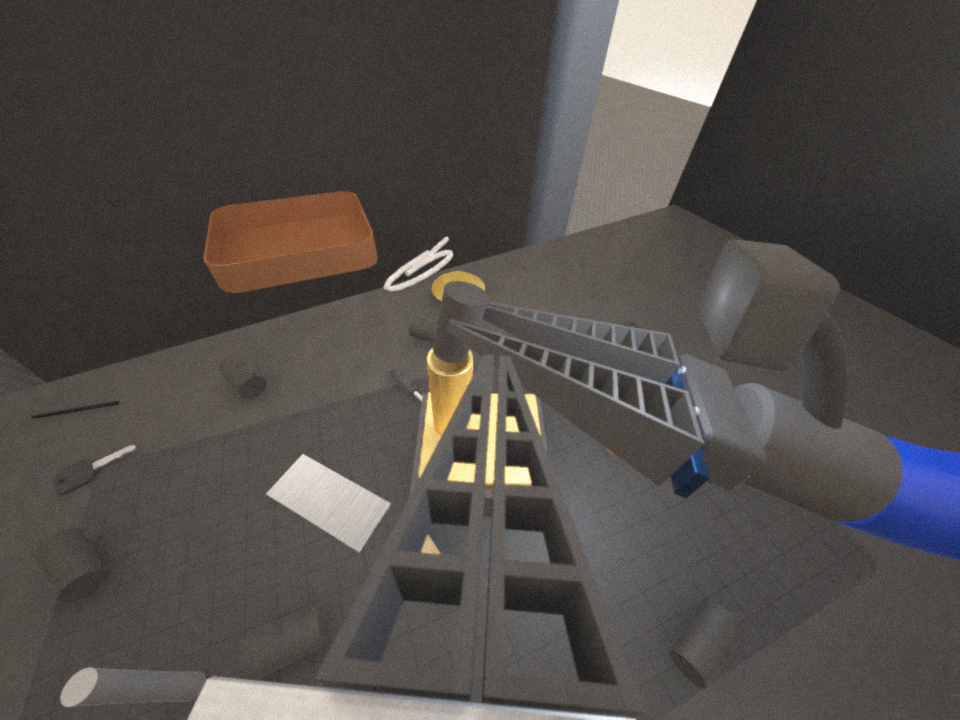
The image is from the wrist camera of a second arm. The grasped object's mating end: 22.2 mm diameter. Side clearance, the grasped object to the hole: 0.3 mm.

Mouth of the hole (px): x=450, y=357
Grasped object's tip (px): x=450, y=351
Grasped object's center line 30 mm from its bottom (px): x=462, y=307
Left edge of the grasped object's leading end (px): x=432, y=348
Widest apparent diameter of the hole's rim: 39 px
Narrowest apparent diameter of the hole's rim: 28 px
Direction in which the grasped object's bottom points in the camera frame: [-0.27, 0.76, 0.60]
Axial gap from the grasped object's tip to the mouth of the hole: 7.0 mm
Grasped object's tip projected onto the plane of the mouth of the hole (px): x=450, y=359
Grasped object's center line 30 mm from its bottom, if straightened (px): x=448, y=311

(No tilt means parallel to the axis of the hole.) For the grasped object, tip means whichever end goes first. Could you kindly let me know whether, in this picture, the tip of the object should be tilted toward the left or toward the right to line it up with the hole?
The tip should be tilted toward the right.

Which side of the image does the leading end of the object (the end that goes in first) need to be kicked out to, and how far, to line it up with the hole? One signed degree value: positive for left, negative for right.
-14°

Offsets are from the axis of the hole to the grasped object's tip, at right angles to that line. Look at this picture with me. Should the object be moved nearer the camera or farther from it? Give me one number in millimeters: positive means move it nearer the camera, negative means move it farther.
-1.7 mm

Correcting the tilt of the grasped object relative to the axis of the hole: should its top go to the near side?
Yes

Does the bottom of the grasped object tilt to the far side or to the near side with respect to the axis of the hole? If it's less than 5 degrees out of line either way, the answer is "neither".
Near side
